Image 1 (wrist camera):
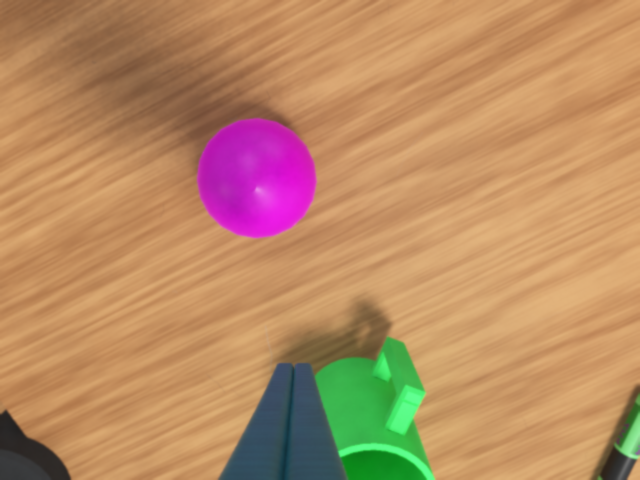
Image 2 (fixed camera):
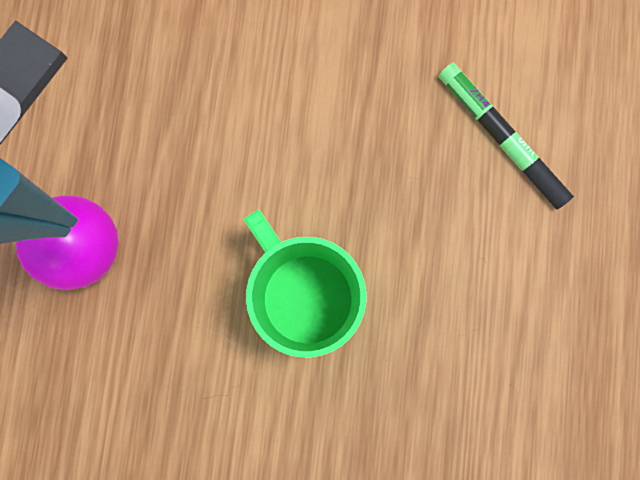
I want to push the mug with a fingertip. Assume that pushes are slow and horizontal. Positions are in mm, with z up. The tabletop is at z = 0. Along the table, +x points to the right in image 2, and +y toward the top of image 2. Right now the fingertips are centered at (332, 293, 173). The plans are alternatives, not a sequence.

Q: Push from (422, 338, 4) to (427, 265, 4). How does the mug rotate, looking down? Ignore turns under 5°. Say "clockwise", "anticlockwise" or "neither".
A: anticlockwise

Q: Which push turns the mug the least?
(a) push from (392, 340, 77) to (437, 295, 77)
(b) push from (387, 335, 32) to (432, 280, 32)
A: (b)

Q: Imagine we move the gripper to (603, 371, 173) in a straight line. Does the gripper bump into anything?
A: No

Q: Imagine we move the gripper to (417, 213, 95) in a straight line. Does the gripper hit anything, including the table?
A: No
